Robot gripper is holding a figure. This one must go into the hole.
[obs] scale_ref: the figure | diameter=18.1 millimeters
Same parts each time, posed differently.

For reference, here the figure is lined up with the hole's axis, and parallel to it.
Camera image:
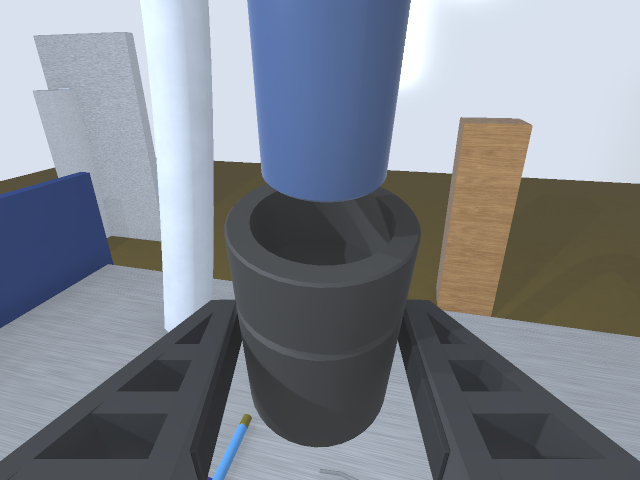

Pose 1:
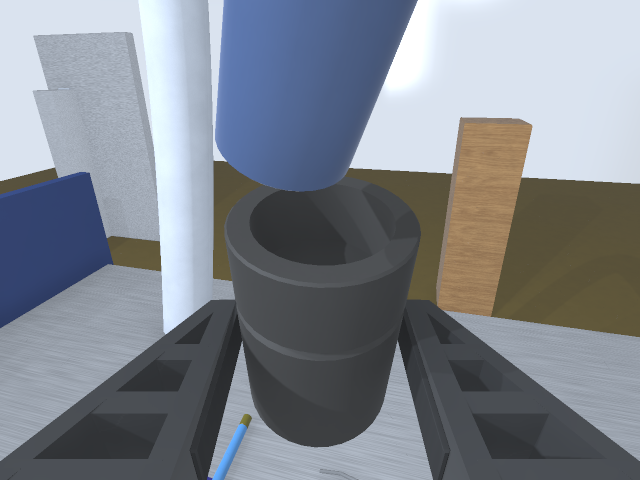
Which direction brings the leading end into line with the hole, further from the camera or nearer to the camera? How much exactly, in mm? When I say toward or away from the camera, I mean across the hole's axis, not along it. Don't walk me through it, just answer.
2.1 mm further
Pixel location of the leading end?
[284, 146]
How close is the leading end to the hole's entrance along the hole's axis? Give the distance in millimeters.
12.8 mm

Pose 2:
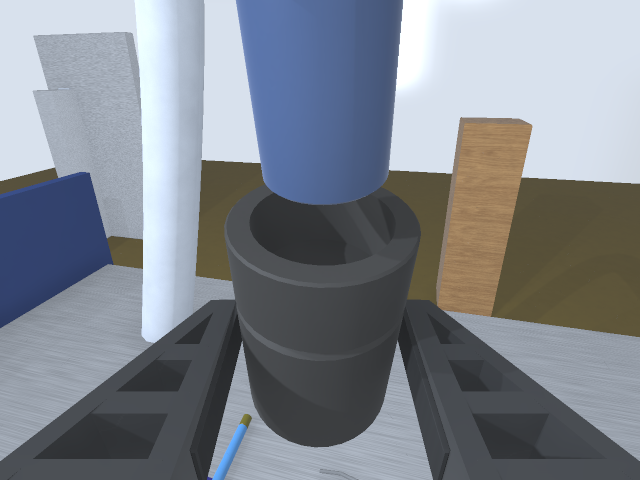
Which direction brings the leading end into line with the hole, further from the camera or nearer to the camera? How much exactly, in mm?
0.4 mm further
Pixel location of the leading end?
[325, 172]
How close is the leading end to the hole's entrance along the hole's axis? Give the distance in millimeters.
8.2 mm

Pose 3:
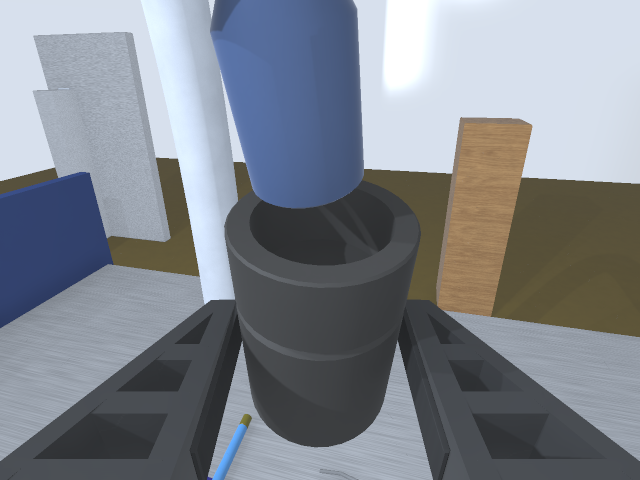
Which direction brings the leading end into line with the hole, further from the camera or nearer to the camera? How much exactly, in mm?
4.6 mm nearer
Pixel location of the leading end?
[308, 177]
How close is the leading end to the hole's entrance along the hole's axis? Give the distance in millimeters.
4.8 mm

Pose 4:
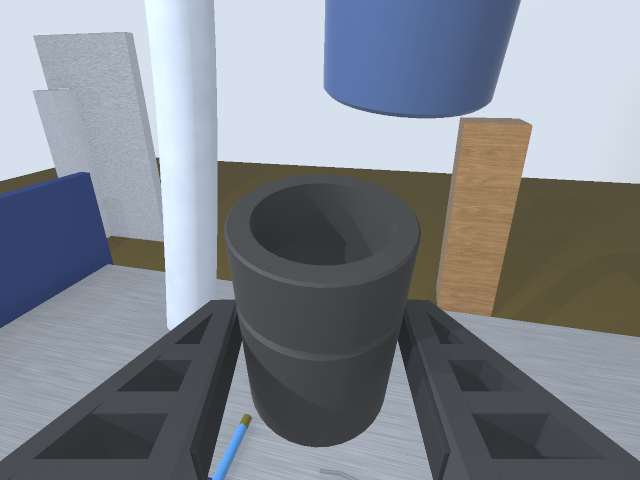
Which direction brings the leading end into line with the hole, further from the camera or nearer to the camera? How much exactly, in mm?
5.7 mm further
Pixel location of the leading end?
[404, 92]
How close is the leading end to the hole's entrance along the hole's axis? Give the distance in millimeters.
21.4 mm

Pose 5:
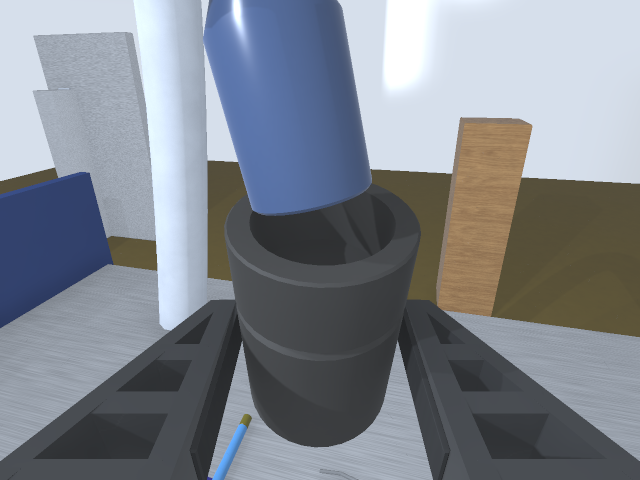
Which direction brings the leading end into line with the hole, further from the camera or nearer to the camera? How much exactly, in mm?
1.5 mm further
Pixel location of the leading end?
[312, 195]
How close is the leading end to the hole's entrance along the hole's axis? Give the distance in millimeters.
4.9 mm
